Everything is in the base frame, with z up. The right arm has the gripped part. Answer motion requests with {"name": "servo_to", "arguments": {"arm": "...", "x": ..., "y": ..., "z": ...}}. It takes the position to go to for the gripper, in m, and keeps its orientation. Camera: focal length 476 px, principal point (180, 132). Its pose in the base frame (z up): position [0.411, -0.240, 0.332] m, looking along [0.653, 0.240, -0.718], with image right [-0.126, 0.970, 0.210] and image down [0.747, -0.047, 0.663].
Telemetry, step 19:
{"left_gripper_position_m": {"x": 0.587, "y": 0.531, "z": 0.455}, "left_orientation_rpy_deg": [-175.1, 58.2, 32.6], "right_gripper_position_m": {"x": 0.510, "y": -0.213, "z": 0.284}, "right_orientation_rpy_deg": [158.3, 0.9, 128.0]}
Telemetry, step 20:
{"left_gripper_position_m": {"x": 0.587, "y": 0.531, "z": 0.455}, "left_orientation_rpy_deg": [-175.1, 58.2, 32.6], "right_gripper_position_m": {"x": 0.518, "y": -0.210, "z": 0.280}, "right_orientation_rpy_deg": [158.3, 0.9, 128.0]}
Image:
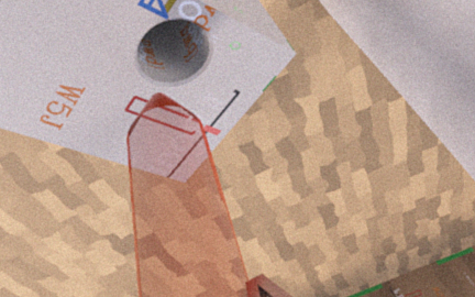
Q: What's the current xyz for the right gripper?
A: {"x": 0.518, "y": -0.210, "z": 0.280}
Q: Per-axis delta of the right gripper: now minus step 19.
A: {"x": 0.008, "y": 0.003, "z": -0.004}
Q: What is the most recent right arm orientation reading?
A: [158.3, 0.9, 128.0]
